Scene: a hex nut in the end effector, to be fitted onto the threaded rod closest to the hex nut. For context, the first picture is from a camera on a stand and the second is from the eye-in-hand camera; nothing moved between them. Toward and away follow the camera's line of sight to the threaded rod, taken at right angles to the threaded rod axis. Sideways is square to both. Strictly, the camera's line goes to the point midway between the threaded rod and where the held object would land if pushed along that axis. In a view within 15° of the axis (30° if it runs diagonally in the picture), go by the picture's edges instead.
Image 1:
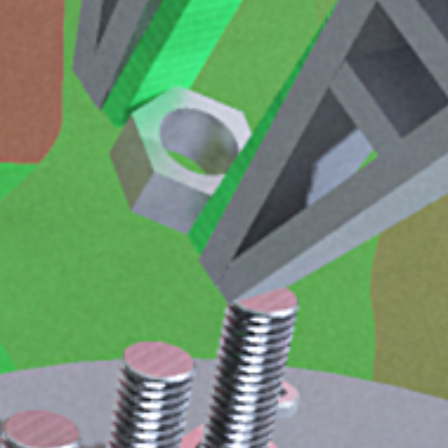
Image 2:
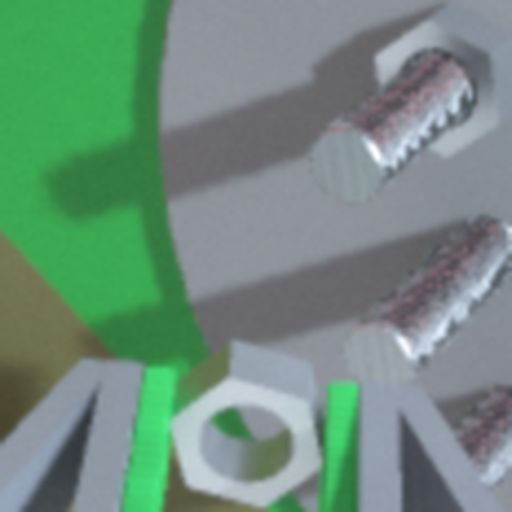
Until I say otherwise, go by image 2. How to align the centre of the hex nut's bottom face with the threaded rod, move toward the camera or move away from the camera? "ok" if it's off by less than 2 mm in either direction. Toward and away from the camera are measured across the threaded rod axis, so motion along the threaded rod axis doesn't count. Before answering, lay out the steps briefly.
Image 2: leading end at [250, 402], threaded rod at [377, 359]
Image 1: leading end at [173, 183], threaded rod at [159, 359]
Let g be the gap along the axis, d the offset away from image 2's camera, and s the offset downward in image 2
s ≈ -4.2 mm
In image 2 it looks 8.4 mm out along the axis: 0.6 g + 0.8 d + 0.02 s = 8.4
In image 1 it looks 13.5 mm out along the axis: 0.87 g - 0.1 d - 0.49 s = 13.5
Solving: g = 13.2 mm, d = 0.7 mm
So: ok

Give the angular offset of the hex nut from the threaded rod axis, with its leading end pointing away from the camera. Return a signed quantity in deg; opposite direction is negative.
13

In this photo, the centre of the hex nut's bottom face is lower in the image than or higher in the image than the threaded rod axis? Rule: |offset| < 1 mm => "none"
Higher

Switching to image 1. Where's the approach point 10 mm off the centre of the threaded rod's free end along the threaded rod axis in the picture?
[179, 247]

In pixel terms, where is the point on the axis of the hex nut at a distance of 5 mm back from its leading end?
[198, 142]

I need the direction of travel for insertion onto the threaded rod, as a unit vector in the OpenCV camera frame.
[-0.11, 0.84, 0.53]

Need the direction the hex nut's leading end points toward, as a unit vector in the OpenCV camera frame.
[-0.31, 0.55, 0.78]

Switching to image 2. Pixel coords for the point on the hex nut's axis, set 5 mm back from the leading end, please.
[246, 443]

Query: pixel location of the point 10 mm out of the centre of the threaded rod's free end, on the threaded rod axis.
[317, 419]

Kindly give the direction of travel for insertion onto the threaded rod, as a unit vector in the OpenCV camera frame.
[0.47, -0.47, 0.75]

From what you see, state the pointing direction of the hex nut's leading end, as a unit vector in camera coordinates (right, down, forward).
[0.06, -0.58, 0.81]

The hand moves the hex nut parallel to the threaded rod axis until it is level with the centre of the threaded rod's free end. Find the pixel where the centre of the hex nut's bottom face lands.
[333, 323]

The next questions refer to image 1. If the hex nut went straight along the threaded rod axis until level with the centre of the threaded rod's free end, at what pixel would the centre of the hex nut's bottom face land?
[147, 331]

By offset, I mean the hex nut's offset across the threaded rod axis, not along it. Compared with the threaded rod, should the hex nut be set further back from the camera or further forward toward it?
Further forward

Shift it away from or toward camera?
Toward

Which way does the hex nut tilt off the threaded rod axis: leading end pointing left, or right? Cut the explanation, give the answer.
Left

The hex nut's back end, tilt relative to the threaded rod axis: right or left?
Right
